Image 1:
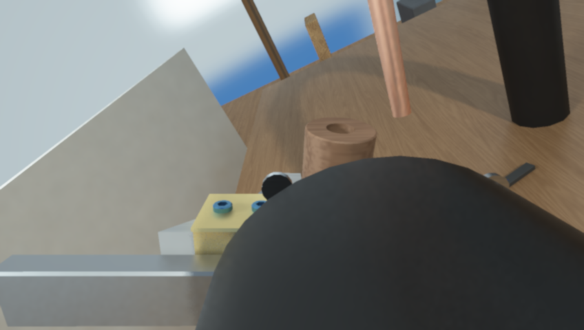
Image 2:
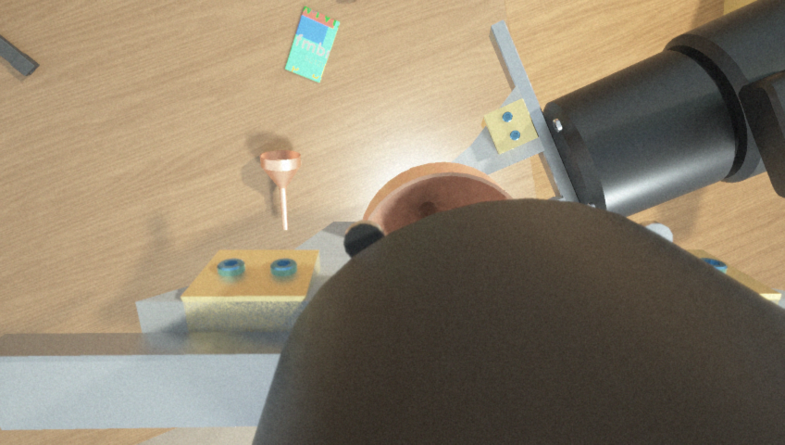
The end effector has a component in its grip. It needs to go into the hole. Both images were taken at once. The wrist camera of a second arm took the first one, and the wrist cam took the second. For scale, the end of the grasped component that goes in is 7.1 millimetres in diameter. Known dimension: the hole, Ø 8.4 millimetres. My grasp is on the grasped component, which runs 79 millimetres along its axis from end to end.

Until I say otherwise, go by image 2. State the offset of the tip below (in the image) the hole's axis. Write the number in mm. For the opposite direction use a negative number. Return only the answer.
-15
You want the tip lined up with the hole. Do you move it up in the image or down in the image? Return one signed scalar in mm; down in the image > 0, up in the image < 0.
15
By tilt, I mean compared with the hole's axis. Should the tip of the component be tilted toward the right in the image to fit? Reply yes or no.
yes
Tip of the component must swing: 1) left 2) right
2
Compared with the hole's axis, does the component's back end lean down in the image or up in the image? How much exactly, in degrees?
20° down
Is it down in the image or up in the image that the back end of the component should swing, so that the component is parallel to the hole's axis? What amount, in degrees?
20° up
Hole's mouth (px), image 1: (340, 128)
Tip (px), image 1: (402, 114)
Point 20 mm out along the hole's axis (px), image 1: (348, 56)
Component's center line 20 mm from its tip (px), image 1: (390, 51)
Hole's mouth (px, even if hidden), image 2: (462, 212)
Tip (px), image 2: (414, 173)
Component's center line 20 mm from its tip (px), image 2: (419, 187)
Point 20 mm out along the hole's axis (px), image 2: (470, 211)
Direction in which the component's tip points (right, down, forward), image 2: [-0.03, -0.35, 0.94]
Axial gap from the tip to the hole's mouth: 1 mm
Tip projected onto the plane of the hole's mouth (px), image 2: (414, 174)
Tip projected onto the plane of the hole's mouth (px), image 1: (401, 117)
